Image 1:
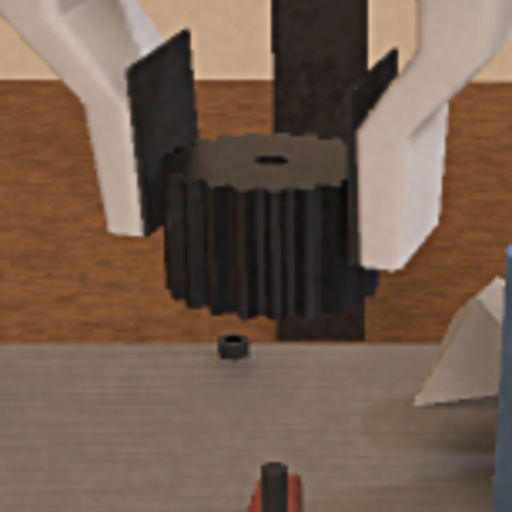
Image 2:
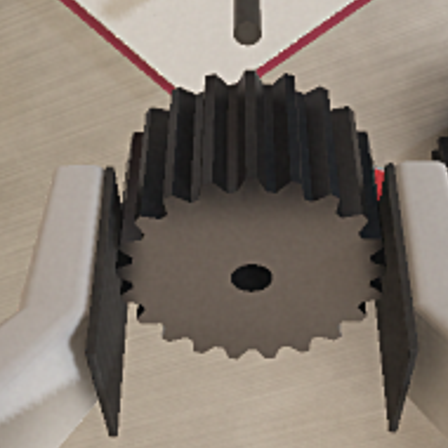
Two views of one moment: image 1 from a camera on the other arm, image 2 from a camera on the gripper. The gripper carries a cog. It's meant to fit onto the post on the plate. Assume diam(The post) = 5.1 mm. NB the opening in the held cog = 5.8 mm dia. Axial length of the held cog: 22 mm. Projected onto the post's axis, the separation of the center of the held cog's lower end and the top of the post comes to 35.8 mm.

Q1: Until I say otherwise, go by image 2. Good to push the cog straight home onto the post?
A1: Yes. It's lined up and straight, so slide it straight on.
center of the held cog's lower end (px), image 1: [272, 284]
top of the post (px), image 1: [274, 468]
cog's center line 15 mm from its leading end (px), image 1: [271, 200]
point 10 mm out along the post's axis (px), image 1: [273, 418]
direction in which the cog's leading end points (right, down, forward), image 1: [-0.02, 0.88, 0.48]
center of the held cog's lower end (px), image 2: [250, 169]
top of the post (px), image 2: [247, 33]
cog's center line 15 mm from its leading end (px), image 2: [251, 240]
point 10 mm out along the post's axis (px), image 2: [247, 67]
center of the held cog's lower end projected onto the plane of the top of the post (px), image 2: [248, 33]
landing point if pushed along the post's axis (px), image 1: [275, 467]
